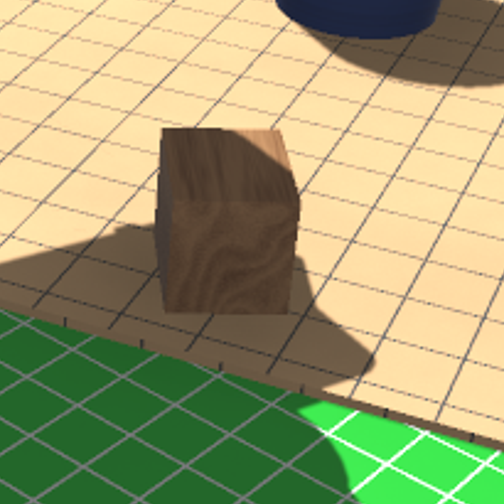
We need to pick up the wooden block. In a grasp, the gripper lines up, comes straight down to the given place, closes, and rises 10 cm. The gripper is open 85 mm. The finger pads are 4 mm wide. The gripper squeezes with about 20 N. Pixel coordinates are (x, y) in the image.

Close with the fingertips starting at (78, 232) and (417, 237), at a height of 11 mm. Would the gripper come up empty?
No
